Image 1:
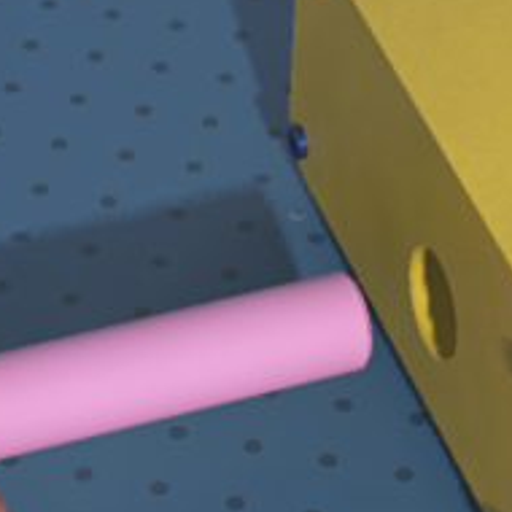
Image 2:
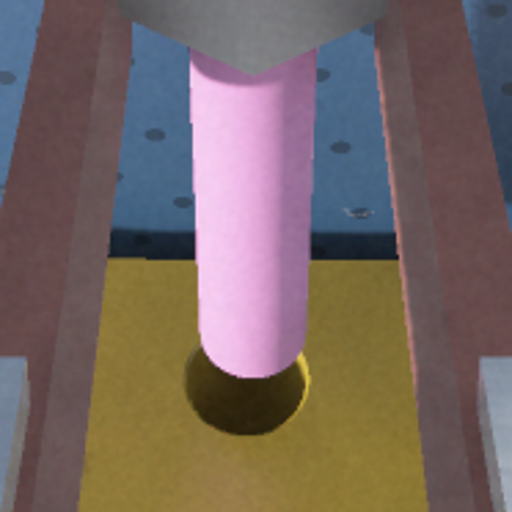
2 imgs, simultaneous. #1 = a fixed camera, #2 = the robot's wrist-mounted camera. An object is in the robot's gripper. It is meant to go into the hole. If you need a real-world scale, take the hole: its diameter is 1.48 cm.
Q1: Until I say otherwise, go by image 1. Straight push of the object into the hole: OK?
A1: Yes. It's lined up and straight, so guide it straight in.
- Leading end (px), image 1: (355, 318)
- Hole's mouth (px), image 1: (433, 304)
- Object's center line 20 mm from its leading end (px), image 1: (209, 354)
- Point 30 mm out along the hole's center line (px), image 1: (215, 357)
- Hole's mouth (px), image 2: (246, 378)
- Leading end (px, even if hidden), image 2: (253, 333)
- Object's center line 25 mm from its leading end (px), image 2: (253, 214)
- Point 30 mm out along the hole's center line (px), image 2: (247, 242)
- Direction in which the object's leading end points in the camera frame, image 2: [0.00, 0.73, 0.69]
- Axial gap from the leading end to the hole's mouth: 11 mm
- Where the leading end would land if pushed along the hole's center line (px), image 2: (252, 378)
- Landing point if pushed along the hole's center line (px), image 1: (430, 300)
